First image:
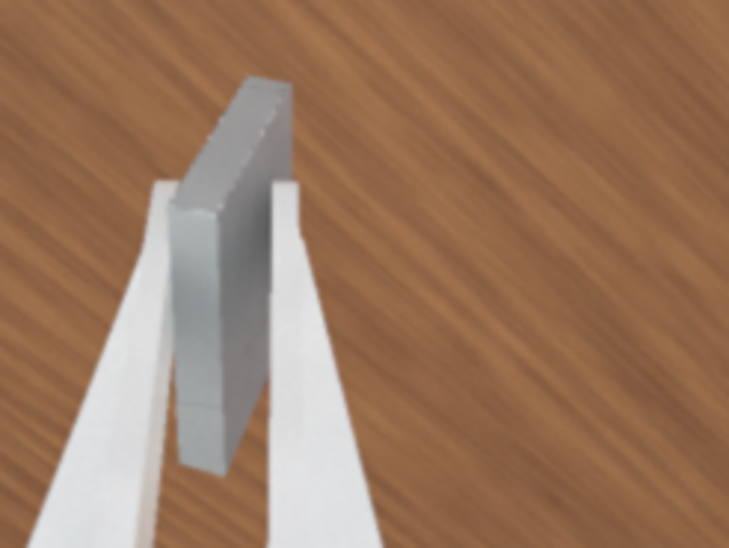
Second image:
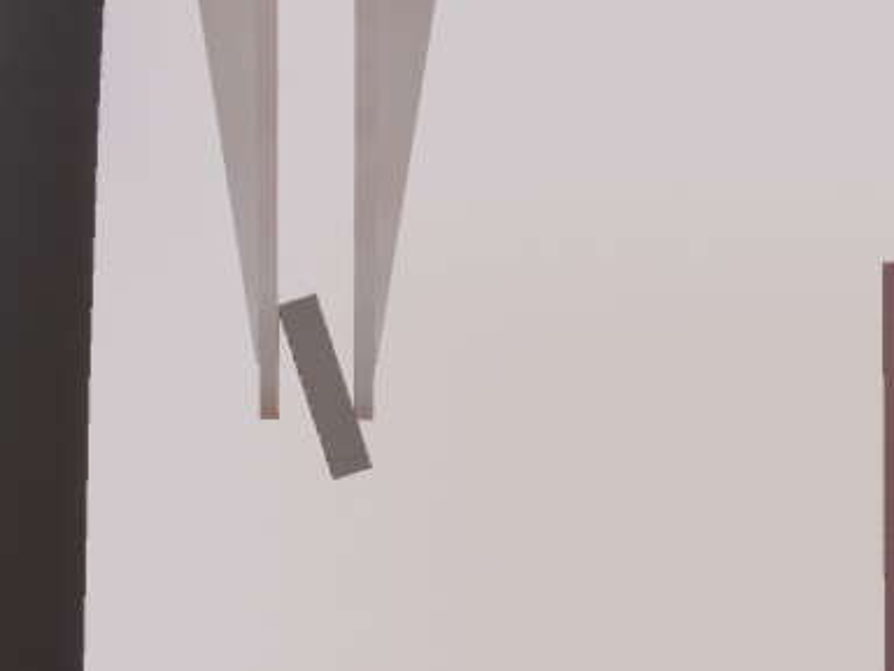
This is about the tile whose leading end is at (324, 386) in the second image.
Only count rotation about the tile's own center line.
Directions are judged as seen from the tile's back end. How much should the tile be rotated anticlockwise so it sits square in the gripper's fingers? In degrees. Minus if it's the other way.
+18
